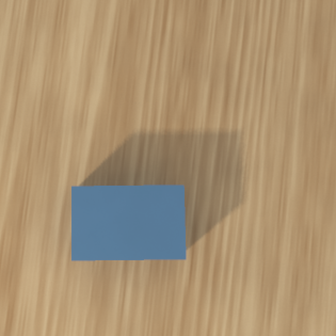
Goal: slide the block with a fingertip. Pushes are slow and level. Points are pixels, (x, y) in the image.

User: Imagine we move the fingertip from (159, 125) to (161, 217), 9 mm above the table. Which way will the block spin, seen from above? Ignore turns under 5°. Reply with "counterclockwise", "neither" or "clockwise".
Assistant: clockwise
